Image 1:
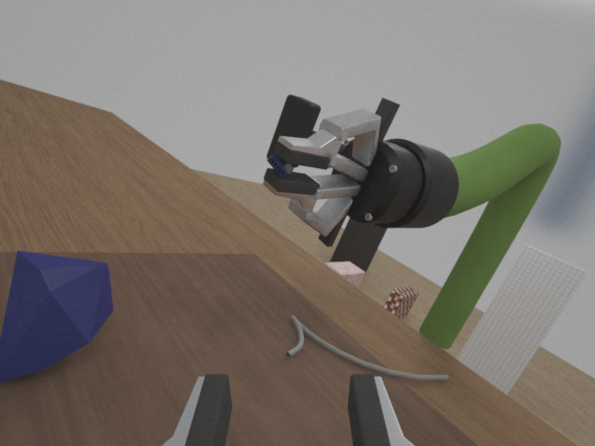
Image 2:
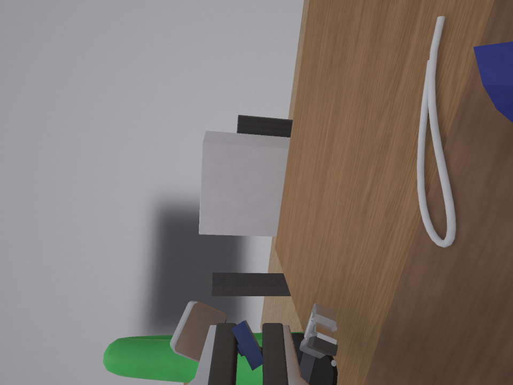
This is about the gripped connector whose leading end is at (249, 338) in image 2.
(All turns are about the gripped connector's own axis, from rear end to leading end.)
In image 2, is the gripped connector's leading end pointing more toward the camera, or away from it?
away
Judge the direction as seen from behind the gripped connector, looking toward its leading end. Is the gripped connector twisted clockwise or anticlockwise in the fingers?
anticlockwise
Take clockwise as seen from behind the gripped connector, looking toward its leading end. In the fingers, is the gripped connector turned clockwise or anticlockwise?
anticlockwise
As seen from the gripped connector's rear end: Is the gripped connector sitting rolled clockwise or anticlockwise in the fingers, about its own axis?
anticlockwise
